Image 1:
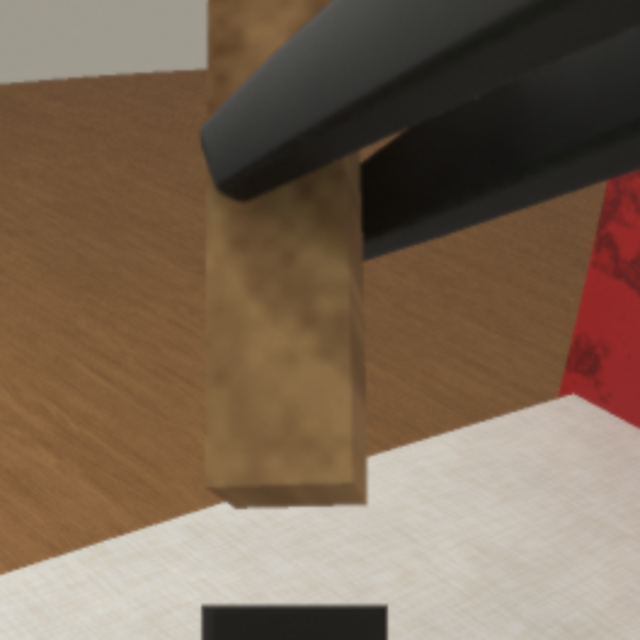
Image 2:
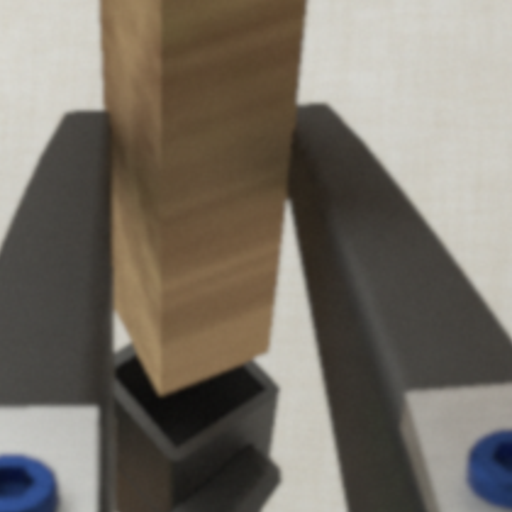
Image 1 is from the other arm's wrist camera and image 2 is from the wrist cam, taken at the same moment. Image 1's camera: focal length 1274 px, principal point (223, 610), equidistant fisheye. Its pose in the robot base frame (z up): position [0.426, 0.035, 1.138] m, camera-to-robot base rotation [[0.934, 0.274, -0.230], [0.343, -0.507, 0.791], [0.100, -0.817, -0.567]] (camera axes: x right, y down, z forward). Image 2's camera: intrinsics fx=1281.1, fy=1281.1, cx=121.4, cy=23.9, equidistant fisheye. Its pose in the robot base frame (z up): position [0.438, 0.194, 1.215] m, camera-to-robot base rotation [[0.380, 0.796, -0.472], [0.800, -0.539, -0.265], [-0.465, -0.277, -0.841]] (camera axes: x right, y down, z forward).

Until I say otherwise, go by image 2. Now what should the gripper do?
Twist the held peg 12° anticlockwise, as seen from its back end. Then push it straight in.

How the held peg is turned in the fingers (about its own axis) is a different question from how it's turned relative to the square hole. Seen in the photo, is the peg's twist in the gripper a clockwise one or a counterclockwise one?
It's a counterclockwise twist.

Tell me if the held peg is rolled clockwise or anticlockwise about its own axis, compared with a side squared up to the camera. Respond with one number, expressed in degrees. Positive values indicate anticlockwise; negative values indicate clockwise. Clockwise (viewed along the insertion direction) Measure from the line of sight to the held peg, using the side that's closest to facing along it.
27
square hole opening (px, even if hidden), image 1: (290, 610)
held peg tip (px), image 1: (290, 496)
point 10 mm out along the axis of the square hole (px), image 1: (290, 509)
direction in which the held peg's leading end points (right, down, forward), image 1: [0.00, 1.00, -0.07]
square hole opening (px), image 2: (187, 380)
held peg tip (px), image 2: (189, 329)
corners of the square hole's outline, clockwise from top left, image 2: (108, 370), (197, 315), (267, 389), (176, 449)
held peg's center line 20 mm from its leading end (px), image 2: (193, 222)
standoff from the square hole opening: 11.3 mm
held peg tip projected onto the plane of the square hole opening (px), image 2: (188, 379)
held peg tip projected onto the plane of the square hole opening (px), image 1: (290, 610)
